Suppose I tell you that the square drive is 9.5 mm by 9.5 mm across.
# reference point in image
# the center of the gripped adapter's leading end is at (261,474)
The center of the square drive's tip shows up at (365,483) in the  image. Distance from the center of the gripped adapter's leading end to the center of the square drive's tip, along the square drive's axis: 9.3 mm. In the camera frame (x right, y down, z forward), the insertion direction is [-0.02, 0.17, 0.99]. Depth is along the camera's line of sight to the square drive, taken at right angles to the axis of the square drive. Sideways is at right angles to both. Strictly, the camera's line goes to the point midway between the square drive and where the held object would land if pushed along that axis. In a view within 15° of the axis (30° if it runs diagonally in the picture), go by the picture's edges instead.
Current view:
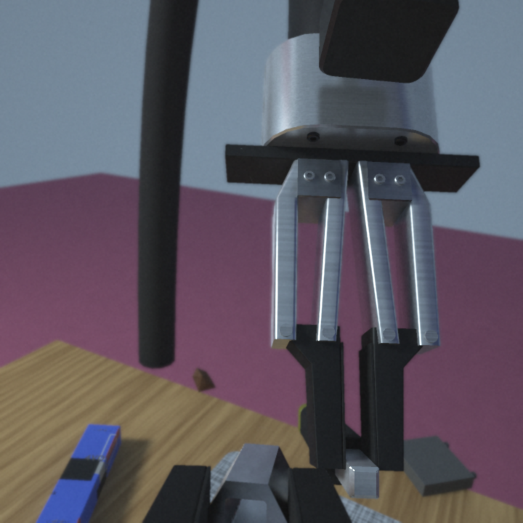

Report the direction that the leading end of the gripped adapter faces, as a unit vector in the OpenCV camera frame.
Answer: [0.13, 0.07, 0.99]

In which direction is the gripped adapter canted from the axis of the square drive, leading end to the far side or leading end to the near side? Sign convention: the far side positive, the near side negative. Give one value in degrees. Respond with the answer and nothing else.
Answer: -1

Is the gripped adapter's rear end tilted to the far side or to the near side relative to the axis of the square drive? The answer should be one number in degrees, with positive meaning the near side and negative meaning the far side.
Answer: -1

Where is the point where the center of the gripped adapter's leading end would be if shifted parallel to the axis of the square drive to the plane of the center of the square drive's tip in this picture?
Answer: (260,466)

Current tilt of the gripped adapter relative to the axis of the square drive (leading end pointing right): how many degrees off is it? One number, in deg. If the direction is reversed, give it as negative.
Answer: 10

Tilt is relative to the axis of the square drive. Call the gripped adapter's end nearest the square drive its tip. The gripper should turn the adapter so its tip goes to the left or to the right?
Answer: So the tip goes to the left.

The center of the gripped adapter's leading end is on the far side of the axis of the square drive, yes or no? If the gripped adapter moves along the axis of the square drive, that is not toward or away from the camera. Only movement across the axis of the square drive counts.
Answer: No

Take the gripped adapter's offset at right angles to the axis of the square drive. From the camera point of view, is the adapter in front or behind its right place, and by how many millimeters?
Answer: In front, 18.9 mm

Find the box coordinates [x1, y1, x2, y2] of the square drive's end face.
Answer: [352, 469, 377, 497]

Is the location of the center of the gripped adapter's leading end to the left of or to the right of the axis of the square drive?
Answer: Left

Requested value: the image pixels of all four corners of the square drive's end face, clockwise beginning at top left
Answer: (352,469), (377,470), (377,497), (352,496)

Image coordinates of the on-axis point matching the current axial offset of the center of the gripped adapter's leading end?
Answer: (372,492)
